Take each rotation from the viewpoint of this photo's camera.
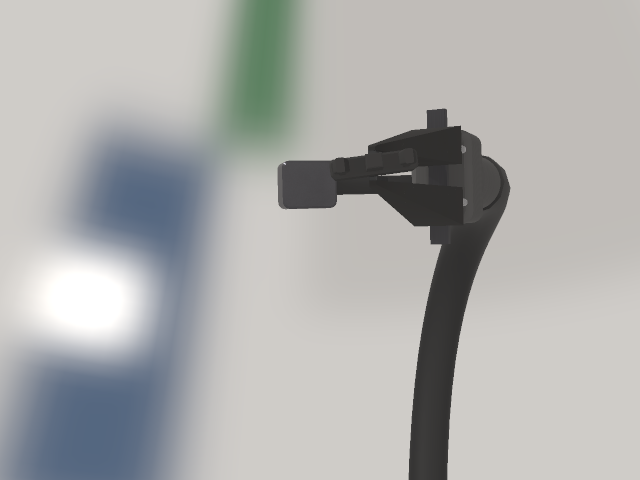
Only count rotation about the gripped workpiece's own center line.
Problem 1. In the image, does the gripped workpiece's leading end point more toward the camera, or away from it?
toward

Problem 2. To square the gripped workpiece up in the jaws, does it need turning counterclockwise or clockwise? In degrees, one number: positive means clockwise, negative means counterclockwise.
6

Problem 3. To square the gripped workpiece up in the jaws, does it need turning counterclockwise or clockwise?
clockwise
